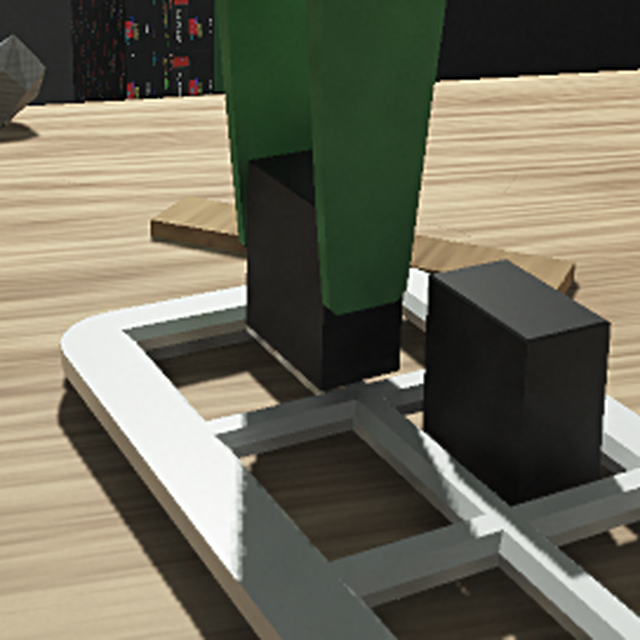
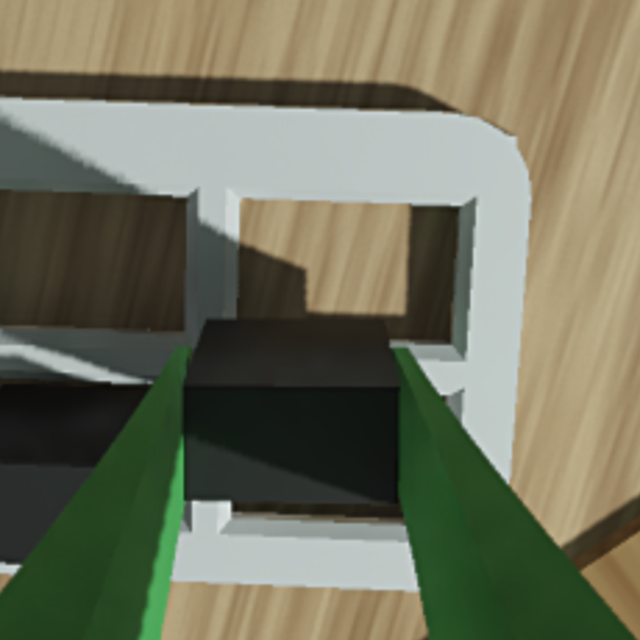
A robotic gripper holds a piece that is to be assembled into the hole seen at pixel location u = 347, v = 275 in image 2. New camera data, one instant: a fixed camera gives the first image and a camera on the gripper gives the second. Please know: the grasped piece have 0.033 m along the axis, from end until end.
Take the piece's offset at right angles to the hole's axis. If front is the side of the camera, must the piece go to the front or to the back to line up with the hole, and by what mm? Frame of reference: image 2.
To the front, 13.2 mm.

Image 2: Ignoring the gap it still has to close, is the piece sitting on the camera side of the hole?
No

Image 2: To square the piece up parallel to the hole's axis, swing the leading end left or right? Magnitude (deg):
2° left

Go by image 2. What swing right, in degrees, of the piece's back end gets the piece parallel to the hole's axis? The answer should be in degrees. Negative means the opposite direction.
2
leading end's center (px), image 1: [320, 348]
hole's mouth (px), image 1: [228, 357]
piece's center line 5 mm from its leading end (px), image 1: [320, 323]
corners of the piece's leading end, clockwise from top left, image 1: [248, 326], [318, 310], [395, 372], [321, 391]
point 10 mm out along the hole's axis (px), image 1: [228, 306]
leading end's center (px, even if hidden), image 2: [295, 366]
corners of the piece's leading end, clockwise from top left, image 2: [209, 320], [381, 321], [380, 413], [210, 411]
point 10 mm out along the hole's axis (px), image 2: [351, 291]
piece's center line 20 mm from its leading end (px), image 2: [292, 411]
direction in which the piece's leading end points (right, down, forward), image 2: [0.05, -0.17, 0.98]
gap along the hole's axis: 2.1 mm
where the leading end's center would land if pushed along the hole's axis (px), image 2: [295, 362]
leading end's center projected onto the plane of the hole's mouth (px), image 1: [319, 359]

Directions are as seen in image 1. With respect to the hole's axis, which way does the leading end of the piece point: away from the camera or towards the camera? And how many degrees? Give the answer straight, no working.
1° away

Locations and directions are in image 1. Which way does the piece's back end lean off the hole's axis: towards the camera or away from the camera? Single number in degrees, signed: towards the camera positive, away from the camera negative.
1
